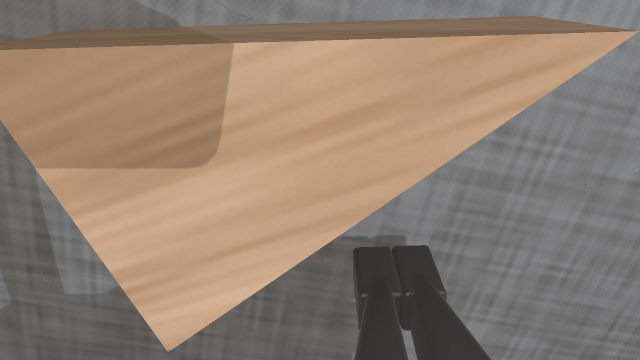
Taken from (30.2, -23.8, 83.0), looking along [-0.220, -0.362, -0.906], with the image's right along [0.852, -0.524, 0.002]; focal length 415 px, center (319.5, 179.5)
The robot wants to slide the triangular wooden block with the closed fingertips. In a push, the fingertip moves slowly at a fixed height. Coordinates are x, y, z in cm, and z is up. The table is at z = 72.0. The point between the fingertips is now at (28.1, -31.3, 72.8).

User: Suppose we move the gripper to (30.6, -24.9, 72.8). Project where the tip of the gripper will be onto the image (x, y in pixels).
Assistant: (360, 20)

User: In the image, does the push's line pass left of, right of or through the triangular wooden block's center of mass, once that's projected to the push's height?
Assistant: Right of it

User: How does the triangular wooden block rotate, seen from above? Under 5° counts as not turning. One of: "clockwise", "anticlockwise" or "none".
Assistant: anticlockwise

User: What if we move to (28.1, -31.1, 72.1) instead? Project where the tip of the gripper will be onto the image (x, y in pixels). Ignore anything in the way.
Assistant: (384, 246)

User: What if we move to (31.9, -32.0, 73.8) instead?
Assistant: (537, 242)

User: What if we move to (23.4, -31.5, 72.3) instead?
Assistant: (267, 319)
